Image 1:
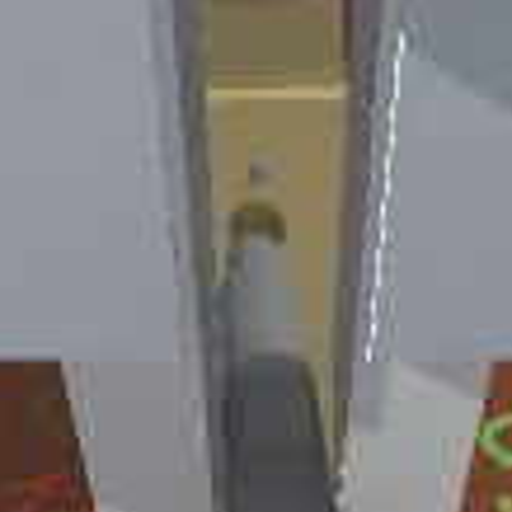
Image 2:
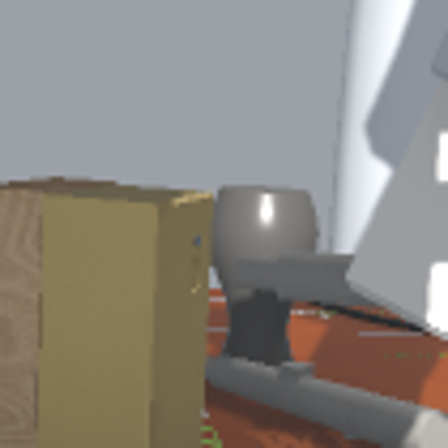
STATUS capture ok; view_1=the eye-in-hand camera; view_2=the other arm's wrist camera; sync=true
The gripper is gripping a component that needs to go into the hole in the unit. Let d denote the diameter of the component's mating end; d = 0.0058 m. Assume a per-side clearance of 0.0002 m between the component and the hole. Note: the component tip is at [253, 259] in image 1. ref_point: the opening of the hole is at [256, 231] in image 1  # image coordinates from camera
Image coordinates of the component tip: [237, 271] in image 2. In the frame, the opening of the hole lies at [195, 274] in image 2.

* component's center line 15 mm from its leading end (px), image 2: [319, 277]
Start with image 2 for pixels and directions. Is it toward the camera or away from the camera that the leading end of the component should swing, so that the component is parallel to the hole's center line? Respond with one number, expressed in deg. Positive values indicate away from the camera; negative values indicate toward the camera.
2
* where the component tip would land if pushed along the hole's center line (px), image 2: [194, 267]
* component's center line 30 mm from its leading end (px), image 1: [271, 431]
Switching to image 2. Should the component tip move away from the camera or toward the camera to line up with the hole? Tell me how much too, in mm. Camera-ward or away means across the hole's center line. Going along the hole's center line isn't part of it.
away, 0.6 mm
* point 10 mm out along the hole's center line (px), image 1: [258, 282]
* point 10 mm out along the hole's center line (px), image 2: [248, 279]
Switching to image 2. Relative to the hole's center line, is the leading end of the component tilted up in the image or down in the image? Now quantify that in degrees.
down, 1 degree
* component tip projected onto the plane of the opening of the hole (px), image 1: [252, 219]
